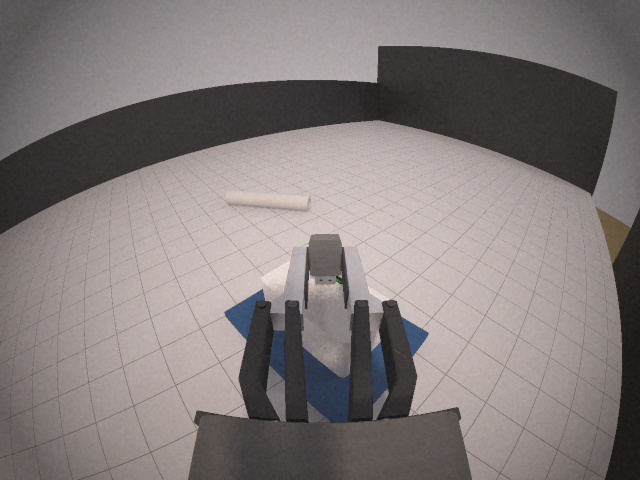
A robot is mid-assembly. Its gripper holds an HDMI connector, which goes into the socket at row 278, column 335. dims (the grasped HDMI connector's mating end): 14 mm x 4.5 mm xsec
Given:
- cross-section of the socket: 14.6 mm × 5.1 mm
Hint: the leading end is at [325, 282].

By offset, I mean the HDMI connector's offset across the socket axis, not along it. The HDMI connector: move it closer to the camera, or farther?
Farther
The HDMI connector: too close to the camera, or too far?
Too close
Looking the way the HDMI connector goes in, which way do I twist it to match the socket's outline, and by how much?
Clockwise, 44°
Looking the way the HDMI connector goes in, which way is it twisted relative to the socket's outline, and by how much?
Counterclockwise, 44°
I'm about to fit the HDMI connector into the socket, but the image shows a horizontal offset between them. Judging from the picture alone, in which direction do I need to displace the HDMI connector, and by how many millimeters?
Right, 7 mm.
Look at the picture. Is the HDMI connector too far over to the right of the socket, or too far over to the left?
left
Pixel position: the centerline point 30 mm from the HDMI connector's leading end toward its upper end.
[325, 247]
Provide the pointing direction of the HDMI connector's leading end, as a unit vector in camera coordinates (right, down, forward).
[0.02, 0.82, 0.58]
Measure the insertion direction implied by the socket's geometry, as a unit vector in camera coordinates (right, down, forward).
[0.00, 0.83, 0.56]
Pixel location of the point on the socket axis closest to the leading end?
[335, 276]
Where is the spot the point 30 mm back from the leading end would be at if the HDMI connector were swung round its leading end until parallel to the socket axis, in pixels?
[326, 247]
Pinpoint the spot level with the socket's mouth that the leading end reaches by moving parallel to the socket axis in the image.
[325, 284]
